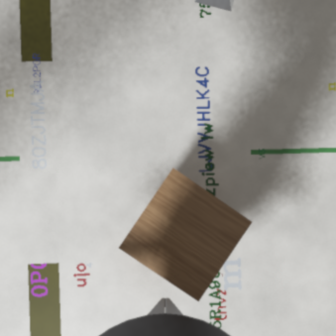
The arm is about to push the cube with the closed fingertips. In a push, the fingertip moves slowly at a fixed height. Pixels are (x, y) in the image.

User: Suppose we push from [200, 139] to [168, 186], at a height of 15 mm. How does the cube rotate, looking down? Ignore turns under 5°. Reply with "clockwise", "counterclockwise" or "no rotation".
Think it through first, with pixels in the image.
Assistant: In the image, it goes mostly down.
The center of mass is at [182, 229].
The push's line passes left of the center of mass.
Pushing down, left of the center of mass, turns it counterclockwise.
Answer: counterclockwise
